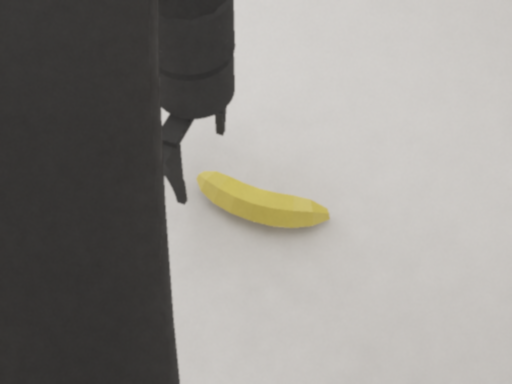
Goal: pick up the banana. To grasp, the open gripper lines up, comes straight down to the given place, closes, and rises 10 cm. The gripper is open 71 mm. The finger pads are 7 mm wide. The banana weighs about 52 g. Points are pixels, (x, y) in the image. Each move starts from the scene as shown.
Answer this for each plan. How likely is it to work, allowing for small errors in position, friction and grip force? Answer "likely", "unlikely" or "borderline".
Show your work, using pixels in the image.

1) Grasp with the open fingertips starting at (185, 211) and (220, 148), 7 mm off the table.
Way in: clear.
The fingers overlap it by 10 mm from their tips.
They meet a corner or a slope.
That's too steep for friction to hold.
Answer: unlikely

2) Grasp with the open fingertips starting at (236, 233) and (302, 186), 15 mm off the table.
Way in: clear.
The fingers overlap it by 12 mm from their tips.
They meet a corner or a slope.
That's too steep for friction to hold.
Answer: unlikely

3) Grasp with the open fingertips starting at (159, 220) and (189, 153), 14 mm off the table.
Way in: clear.
Between the pads: nothing. They close 15 mm to the side of it.
Answer: unlikely

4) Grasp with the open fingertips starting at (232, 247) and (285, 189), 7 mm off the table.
Way in: clear.
The fingers overlap it by 20 mm from their tips.
Width at the pads: 33 mm
Once gripped, the pads press on it about 10° from head-on.
Weight: about 52 g
Center of mass: (258, 202), 9 mm horizontally from the middle of where it's gripped
The pads can hold that.
Answer: likely

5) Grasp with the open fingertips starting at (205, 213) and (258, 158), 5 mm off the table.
Way in: clear.
The fingers overlap it by 21 mm from their tips.
Width at the pads: 29 mm
Once gripped, the pads press on it head-on.
Weight: about 52 g
Center of mass: (258, 202), 30 mm horizontally from the middle of where it's gripped
The pads can hold that.
Answer: likely
